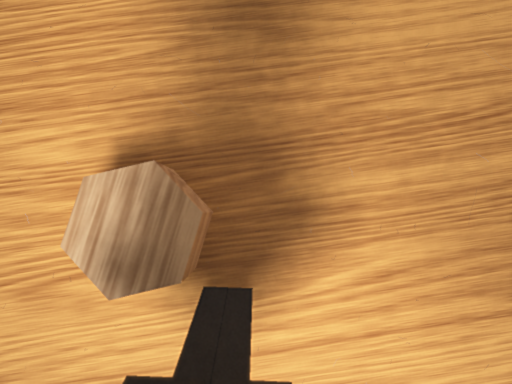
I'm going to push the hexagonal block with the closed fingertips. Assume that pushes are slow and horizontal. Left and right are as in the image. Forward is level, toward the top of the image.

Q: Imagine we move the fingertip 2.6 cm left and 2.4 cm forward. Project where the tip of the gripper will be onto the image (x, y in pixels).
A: (171, 249)

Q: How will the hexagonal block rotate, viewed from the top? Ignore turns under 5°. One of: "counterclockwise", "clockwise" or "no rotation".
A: no rotation

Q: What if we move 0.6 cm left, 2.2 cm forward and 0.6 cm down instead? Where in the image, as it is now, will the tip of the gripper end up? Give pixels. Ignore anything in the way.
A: (217, 252)

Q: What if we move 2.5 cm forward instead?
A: (228, 247)
